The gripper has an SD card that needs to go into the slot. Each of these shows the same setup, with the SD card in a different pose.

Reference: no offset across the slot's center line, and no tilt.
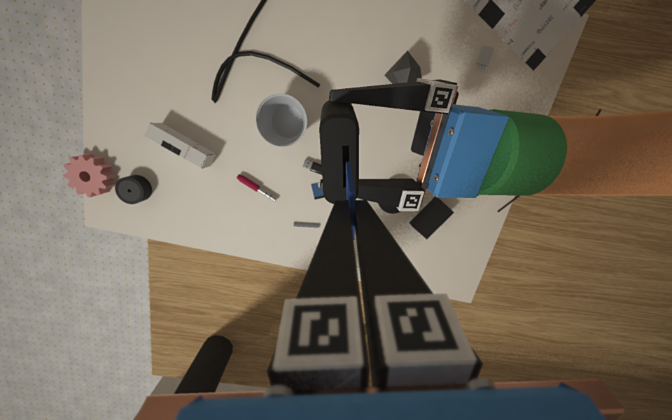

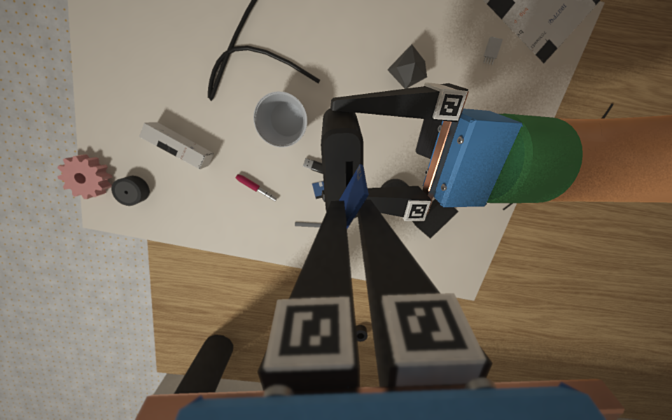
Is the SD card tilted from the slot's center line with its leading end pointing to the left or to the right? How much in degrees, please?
right, 2°
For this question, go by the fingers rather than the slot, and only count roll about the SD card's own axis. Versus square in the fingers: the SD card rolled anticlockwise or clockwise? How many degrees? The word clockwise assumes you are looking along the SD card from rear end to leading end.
clockwise, 28°
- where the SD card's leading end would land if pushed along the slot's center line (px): (349, 177)

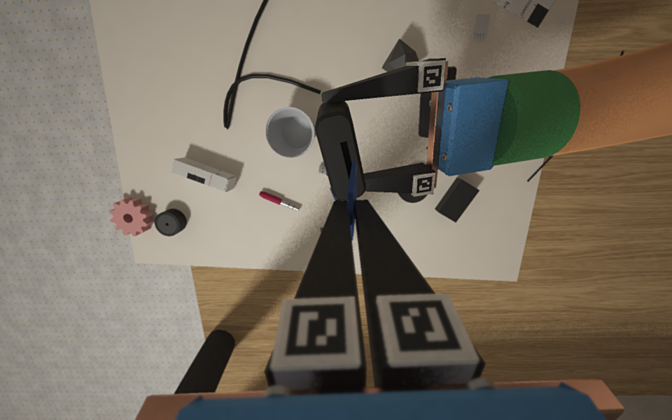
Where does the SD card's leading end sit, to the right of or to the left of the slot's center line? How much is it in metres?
right, 0.002 m
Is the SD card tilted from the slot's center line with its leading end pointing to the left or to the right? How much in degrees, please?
right, 7°
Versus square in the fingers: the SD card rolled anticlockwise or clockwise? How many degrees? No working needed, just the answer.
0°
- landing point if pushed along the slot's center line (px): (351, 164)

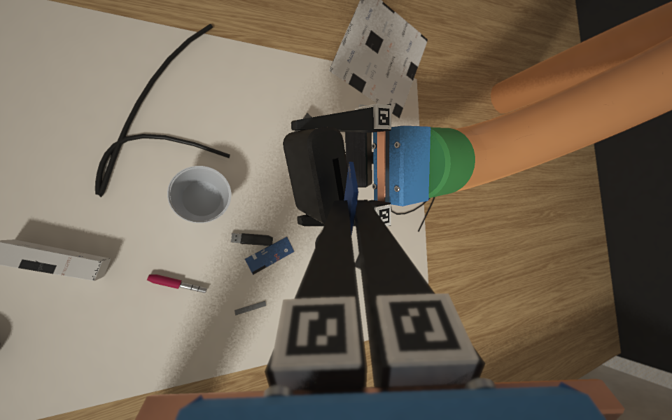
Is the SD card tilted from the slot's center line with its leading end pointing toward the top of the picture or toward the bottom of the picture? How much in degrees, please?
up, 25°
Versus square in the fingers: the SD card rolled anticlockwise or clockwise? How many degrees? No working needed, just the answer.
clockwise, 8°
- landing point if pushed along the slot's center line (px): (336, 180)

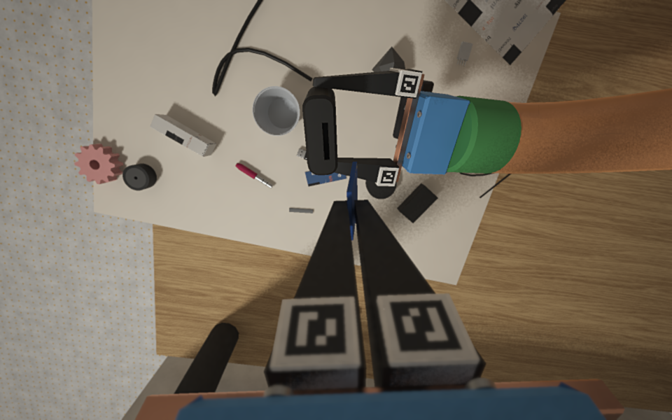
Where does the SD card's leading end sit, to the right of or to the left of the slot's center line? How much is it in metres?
right, 0.016 m
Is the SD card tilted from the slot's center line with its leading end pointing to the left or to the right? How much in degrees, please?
right, 8°
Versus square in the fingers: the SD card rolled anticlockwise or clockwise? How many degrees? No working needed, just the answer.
anticlockwise, 1°
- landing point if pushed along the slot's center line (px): (349, 146)

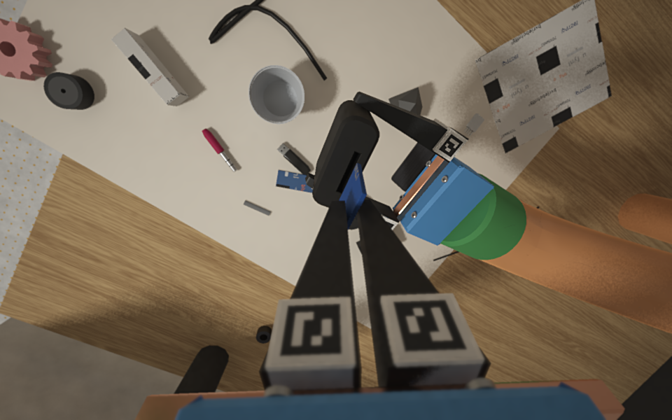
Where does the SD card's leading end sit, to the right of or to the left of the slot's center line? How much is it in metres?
0.000 m
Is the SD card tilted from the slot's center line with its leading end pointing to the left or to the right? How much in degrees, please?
0°
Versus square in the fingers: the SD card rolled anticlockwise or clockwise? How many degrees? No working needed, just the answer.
clockwise, 24°
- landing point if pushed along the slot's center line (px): (348, 174)

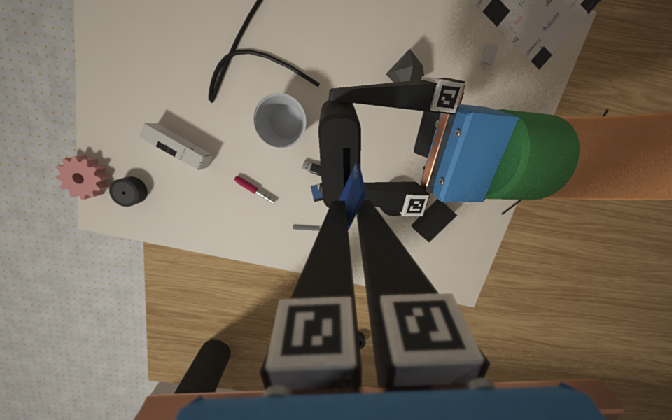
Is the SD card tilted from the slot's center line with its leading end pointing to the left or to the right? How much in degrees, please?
0°
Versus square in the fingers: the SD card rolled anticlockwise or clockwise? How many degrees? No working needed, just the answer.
clockwise, 23°
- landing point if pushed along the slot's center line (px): (347, 175)

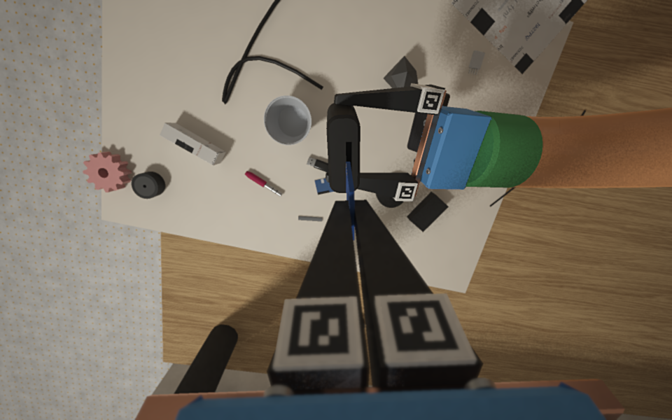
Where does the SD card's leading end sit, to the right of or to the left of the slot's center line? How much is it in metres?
left, 0.002 m
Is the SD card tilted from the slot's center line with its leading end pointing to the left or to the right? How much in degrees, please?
0°
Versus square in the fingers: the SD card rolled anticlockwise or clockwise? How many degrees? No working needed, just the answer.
0°
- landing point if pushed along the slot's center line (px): (344, 151)
